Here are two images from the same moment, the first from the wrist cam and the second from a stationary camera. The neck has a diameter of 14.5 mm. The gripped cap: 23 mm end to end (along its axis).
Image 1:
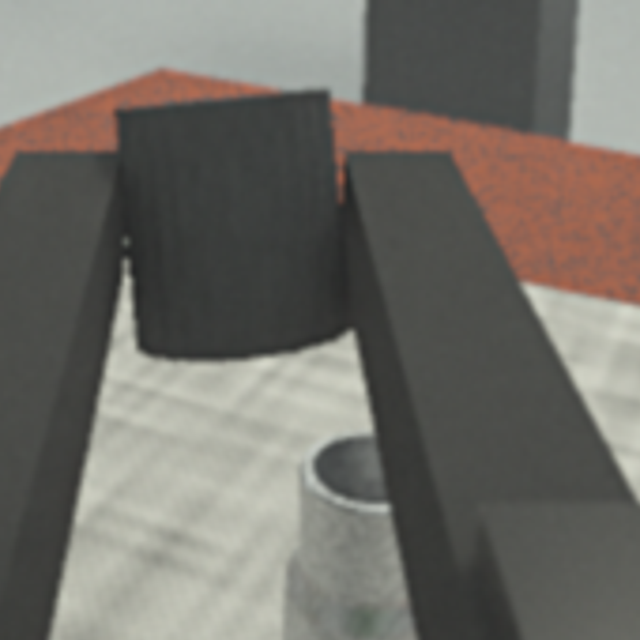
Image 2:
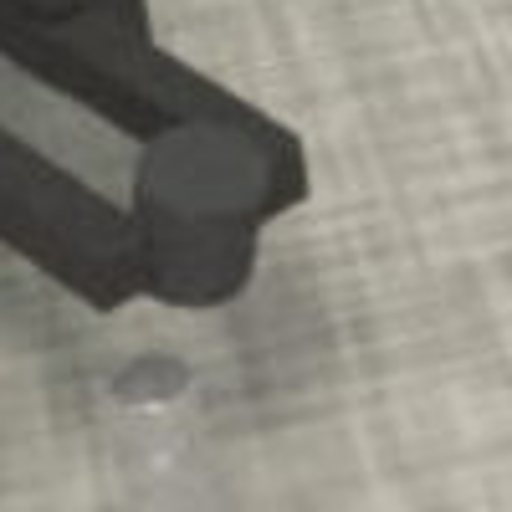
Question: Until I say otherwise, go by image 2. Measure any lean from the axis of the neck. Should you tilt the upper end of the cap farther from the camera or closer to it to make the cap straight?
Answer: farther
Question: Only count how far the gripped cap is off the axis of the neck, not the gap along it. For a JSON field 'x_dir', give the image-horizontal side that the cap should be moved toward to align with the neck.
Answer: left
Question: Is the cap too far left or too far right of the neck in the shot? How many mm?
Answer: Right, 10.0 mm
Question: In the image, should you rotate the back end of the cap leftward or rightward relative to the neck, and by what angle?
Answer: Leftward, 13°
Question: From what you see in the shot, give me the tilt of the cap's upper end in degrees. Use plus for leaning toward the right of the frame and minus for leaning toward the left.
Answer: 13°
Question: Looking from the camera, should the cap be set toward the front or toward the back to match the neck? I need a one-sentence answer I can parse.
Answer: It should be set toward the front.
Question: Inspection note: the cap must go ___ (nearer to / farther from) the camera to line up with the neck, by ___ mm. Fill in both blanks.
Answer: Nearer to, 8.5 mm
